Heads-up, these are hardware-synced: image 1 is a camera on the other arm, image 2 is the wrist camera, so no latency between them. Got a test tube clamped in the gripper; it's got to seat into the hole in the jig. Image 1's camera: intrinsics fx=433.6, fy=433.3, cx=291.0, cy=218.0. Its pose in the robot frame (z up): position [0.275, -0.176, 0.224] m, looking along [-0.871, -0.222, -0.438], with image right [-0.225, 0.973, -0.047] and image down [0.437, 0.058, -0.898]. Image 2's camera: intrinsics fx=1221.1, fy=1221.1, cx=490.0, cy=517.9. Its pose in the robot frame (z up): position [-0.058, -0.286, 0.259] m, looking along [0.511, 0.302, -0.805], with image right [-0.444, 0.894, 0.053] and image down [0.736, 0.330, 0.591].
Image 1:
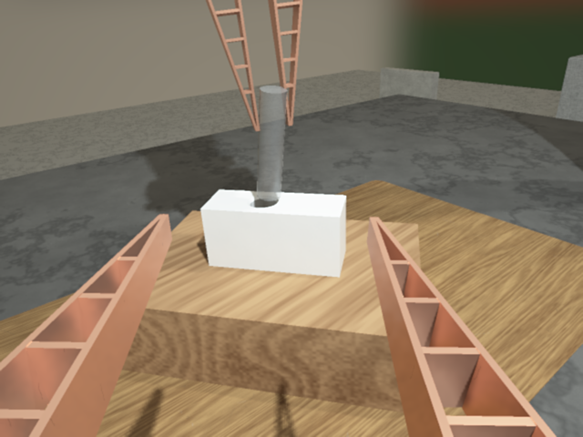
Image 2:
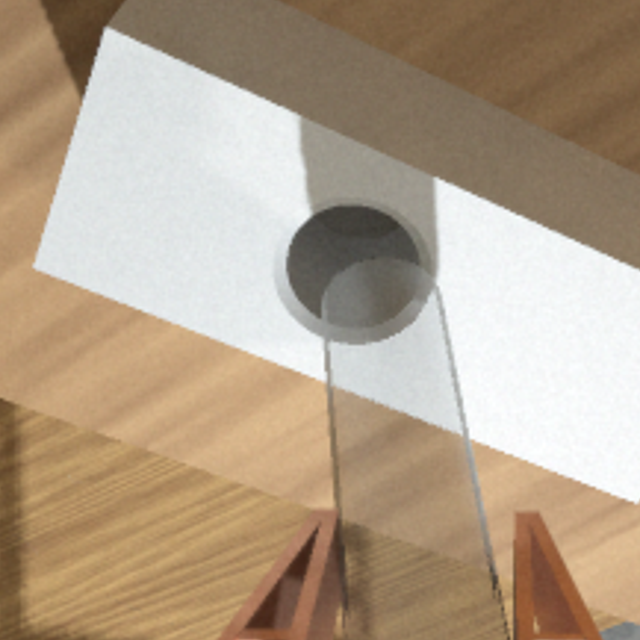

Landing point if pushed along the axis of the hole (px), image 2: (382, 290)
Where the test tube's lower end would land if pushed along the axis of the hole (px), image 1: (269, 202)
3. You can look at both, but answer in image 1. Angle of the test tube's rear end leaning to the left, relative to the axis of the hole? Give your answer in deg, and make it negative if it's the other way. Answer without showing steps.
-6
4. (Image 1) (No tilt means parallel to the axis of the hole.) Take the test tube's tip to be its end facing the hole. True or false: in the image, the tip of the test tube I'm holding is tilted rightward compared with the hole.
False
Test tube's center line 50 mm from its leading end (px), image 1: (271, 126)
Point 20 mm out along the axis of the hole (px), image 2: (347, 343)
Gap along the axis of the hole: 5 mm
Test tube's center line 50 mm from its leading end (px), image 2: (417, 569)
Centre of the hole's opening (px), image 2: (353, 273)
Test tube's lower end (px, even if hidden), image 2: (382, 305)
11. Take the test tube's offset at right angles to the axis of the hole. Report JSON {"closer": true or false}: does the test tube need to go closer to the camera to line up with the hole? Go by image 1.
{"closer": false}
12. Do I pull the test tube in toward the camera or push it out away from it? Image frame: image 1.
Push it out away from the camera, 2 mm.
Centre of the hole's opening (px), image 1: (263, 201)
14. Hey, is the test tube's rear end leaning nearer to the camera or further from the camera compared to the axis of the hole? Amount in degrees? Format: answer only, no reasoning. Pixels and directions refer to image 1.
Nearer, 7 degrees
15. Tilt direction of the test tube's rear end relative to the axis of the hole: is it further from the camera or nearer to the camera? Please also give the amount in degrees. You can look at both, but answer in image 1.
Nearer, 7 degrees
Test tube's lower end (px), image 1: (268, 195)
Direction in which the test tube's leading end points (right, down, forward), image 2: [-0.14, -0.68, 0.72]
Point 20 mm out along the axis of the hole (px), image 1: (260, 174)
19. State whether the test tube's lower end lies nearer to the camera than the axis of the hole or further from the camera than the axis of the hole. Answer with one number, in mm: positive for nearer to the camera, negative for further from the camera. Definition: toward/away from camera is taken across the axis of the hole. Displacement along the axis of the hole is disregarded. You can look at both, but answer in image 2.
-2
